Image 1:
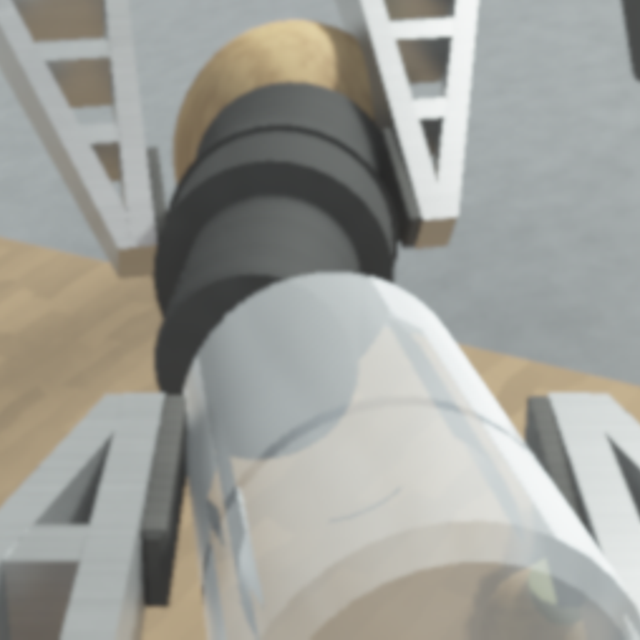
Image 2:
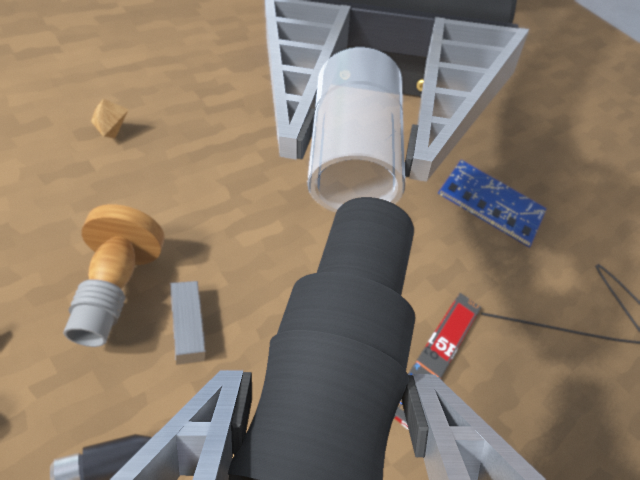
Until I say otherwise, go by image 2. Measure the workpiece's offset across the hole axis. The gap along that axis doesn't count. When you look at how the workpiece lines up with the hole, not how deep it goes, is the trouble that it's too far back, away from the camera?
Yes
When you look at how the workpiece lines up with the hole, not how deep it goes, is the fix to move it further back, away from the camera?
No
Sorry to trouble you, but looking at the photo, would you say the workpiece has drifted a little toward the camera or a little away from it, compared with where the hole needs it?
away
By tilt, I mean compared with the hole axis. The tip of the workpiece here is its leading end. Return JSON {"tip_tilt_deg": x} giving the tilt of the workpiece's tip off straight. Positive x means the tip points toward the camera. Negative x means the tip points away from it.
{"tip_tilt_deg": -1.7}
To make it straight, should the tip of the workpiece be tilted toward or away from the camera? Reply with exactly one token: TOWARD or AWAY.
TOWARD
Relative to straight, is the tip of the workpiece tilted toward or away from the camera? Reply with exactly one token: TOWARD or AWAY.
AWAY
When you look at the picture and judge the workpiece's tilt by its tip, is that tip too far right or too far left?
The tip is too far right.
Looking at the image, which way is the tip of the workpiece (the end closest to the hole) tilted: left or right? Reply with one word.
right
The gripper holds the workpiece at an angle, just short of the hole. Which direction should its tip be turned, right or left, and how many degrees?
Left, 11.6 degrees
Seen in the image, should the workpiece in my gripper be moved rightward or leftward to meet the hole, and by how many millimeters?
Leftward, 5.2 mm
